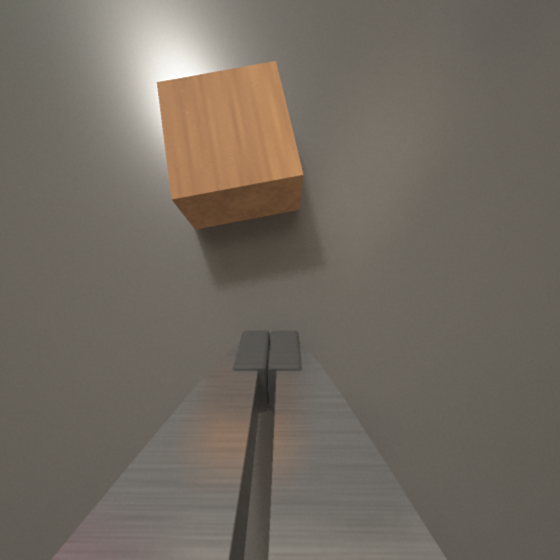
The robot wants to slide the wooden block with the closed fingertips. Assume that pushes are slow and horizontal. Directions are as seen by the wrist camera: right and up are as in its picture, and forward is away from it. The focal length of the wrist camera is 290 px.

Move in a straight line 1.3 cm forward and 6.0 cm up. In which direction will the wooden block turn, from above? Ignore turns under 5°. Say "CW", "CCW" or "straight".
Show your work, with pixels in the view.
The push goes from (270, 350) to (272, 167).
In the view, it goes mostly up.
The center of mass is at (232, 150).
The push's line passes right of the center of mass.
Pushing up, right of the center of mass, turns it counterclockwise.
Answer: CCW
